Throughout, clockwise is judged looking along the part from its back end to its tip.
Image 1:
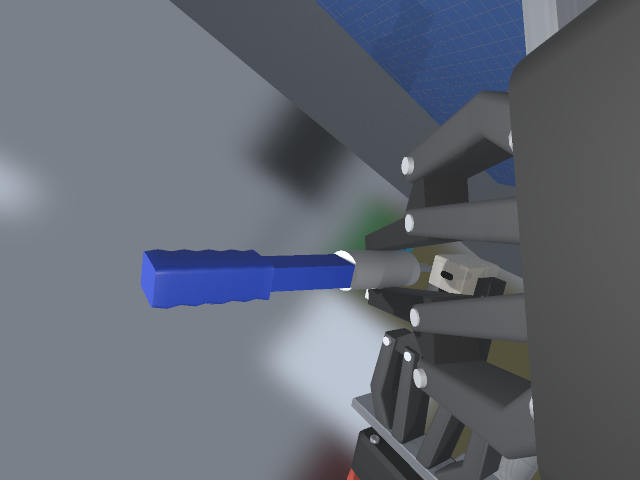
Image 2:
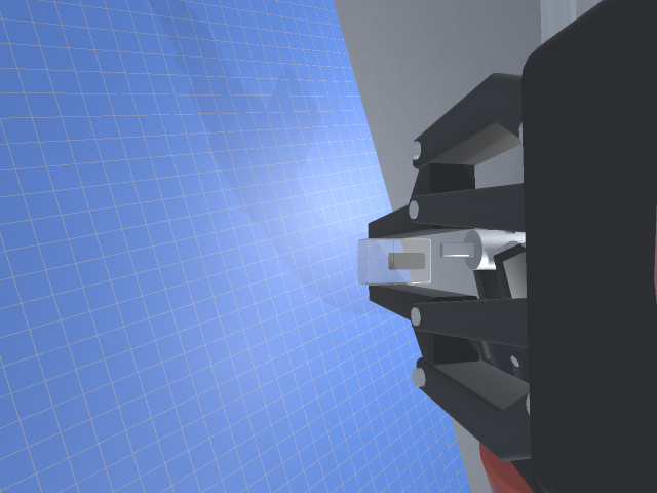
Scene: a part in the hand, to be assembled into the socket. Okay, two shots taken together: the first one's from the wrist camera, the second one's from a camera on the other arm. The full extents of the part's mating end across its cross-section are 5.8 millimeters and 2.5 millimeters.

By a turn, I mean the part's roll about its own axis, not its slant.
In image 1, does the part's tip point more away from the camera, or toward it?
Away
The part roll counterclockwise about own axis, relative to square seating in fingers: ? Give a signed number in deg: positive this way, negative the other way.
-23
